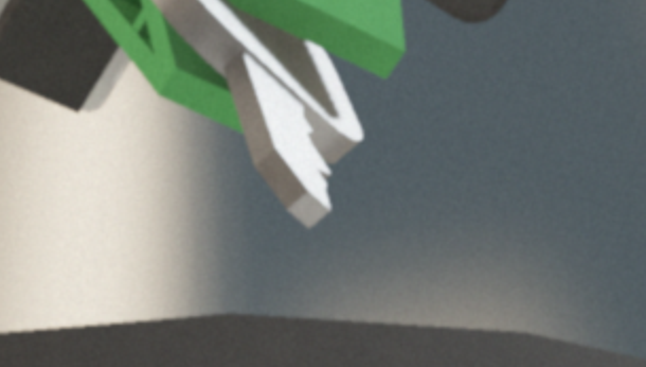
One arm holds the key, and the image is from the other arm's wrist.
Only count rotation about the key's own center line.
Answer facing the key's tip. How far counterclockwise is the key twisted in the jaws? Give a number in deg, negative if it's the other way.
-16
